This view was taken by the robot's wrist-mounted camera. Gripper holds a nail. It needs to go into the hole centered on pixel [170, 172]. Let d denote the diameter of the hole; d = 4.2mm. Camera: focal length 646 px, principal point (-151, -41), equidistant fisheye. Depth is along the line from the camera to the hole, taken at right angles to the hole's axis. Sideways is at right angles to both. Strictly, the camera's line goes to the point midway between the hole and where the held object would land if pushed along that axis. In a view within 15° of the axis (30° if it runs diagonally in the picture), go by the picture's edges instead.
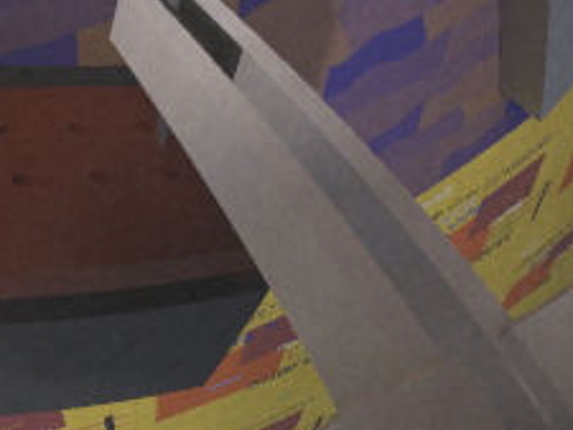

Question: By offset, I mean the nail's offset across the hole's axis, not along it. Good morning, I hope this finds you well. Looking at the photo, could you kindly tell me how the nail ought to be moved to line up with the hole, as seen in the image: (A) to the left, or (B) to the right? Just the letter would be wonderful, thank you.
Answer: B

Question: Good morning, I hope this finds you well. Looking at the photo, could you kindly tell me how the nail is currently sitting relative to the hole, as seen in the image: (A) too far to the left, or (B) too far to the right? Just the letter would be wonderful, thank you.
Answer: A

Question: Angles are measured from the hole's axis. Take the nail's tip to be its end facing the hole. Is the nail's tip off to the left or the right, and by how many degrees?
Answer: The right, 12°

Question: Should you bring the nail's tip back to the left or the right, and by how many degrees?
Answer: The left, 12°

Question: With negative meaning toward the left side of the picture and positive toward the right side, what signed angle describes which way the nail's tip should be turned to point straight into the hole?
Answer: -12°

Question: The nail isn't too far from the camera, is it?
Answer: Yes, it is.

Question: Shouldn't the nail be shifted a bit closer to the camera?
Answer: Yes
